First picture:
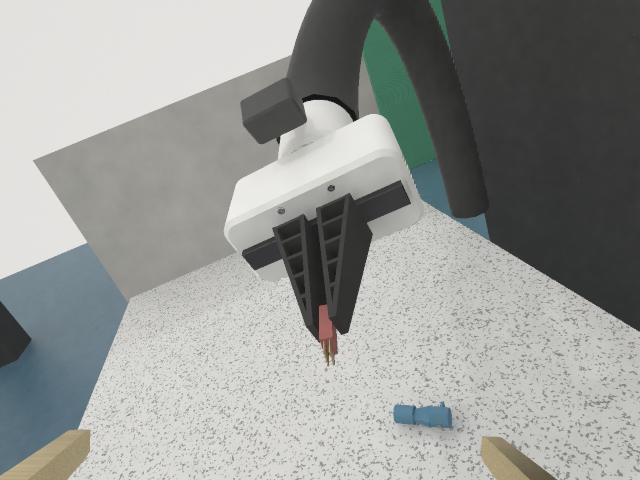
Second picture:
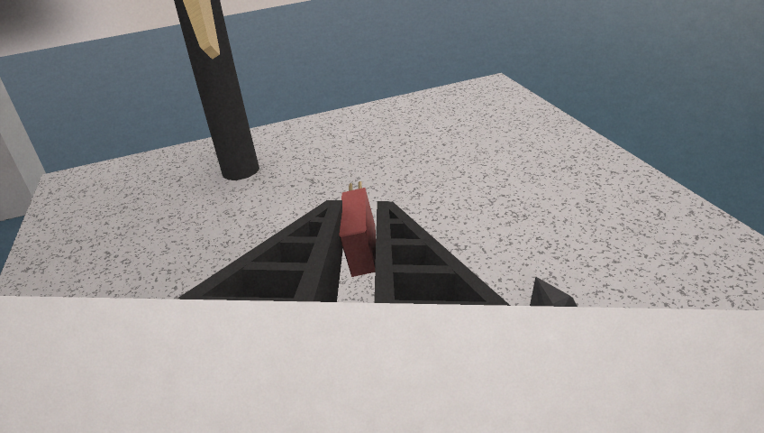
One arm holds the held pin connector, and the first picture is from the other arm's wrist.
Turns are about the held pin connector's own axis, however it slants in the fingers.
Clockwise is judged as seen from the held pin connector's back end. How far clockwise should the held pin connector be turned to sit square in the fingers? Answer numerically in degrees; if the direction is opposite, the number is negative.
14
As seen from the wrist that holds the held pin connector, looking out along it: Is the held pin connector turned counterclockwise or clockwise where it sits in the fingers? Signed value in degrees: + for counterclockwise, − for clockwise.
14
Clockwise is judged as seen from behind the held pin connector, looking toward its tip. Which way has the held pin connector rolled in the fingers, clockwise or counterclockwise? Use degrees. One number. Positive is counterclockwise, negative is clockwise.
14
